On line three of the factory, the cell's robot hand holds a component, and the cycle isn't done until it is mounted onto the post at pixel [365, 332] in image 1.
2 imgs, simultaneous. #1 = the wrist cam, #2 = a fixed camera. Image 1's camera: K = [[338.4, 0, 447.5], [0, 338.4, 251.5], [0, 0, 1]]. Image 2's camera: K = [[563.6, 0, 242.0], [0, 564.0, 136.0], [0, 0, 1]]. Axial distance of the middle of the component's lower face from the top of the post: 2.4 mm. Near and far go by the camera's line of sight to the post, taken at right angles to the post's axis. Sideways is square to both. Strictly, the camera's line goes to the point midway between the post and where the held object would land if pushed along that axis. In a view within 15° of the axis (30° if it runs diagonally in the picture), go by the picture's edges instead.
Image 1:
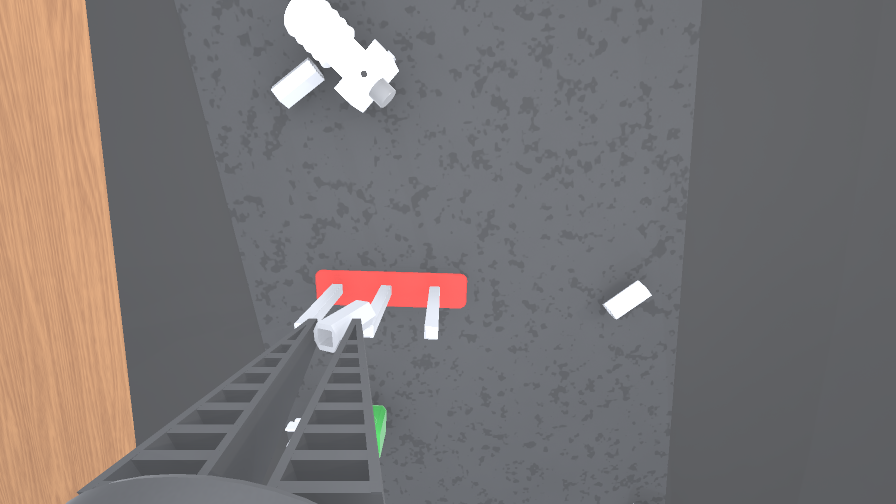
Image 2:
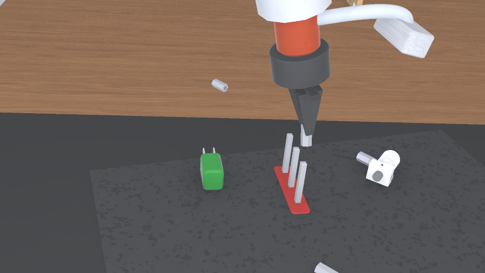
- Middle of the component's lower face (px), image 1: (363, 312)
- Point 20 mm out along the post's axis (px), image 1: (354, 356)
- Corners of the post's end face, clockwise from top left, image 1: (360, 327), (371, 327), (371, 337), (360, 337)
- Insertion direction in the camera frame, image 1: [-0.01, -0.25, 0.97]
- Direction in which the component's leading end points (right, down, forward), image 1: [0.36, -0.22, 0.90]
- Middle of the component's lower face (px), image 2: (306, 145)
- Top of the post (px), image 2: (296, 147)
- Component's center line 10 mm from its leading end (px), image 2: (306, 137)
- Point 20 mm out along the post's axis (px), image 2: (299, 132)
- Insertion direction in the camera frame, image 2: [-0.08, 0.85, 0.52]
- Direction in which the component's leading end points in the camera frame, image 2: [0.00, 0.98, 0.18]
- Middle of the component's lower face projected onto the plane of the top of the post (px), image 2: (305, 147)
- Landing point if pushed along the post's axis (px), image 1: (365, 310)
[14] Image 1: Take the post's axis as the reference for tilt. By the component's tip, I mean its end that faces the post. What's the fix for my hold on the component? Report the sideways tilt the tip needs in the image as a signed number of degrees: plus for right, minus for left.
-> -19°
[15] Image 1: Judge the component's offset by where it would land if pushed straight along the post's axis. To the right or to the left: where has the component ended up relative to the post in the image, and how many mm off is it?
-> To the left, 5 mm
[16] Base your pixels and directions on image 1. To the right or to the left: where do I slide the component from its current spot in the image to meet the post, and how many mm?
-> To the right, 5 mm
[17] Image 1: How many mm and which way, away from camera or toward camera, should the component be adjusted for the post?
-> 10 mm away from the camera.
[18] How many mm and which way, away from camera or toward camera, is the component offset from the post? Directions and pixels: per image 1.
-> 10 mm toward the camera.
